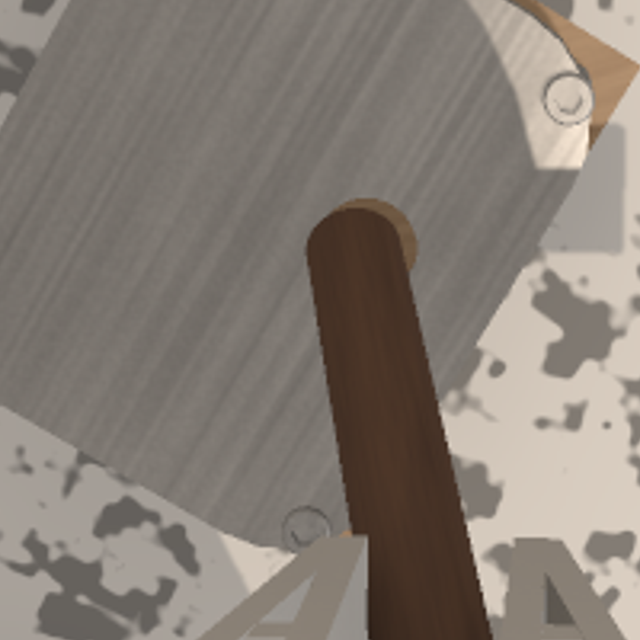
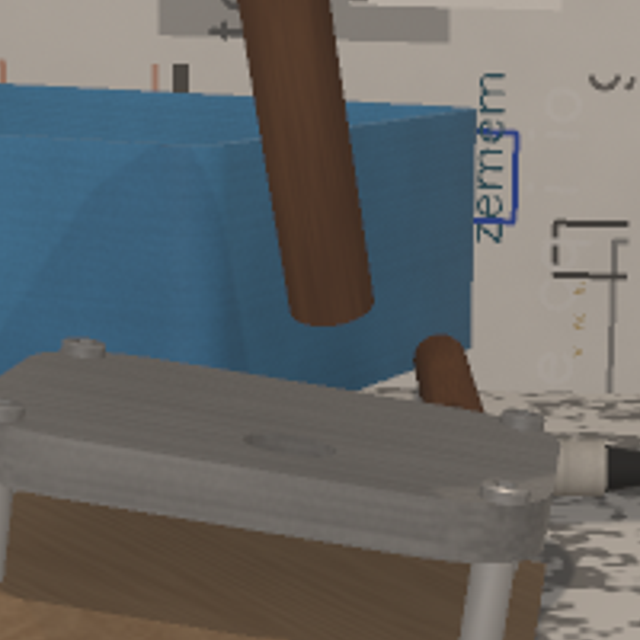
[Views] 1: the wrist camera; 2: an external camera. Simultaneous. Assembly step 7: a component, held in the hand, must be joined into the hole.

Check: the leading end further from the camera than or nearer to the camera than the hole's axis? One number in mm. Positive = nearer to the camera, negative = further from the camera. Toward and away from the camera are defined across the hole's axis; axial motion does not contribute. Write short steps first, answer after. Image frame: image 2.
Leading end at (332, 305), hole at (290, 444)
Gap along the axis ≈ 17.1 mm
Pushed straight in, it lands at (312, 446)
Its miss has a component of 1.4 px further from the camera
Scale that way ≈ 1.7 px/mm
Offset = 1.4 / 1.7 = 0.8 mm
Answer: -0.8
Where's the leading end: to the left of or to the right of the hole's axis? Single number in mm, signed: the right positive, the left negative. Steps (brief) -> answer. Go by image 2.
Leading end at (332, 305), hole at (290, 444)
Gap along the axis ≈ 17.1 mm
Pushed straight in, it lands at (312, 446)
Its miss has a component of 22.2 px to the right
Scale that way ≈ 8.44 px/mm
Offset = 22.2 / 8.44 = 2.6 mm
Answer: 2.6
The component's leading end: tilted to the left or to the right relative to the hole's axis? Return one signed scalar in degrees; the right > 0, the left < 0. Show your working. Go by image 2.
Leading end at (332, 305)
30 mm back along its center line: (294, 67)
If it were straight, that would be at (368, 46)
The difference has a component of 69.5 px to the left
At about 8.93 px/mm, that's 69.5 / 8.93 = 7.8 mm
Its tail end leans asin(7.8 / 30) = 15° that way, so its leading end points to the right
Answer: 15
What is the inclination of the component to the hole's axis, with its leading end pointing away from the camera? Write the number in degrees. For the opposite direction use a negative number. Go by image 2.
21
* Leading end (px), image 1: (353, 248)
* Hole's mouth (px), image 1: (367, 248)
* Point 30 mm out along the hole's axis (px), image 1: (336, 297)
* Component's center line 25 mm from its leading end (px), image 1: (380, 386)
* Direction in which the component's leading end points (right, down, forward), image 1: [-0.18, -0.59, 0.79]
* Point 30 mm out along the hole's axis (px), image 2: (324, 192)
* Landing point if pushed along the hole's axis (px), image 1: (369, 224)
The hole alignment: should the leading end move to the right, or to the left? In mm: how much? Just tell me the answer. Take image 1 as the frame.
0.4 mm left
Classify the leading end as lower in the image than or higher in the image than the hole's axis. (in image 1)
Higher
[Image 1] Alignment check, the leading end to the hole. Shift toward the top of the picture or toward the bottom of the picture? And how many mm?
2.7 mm down
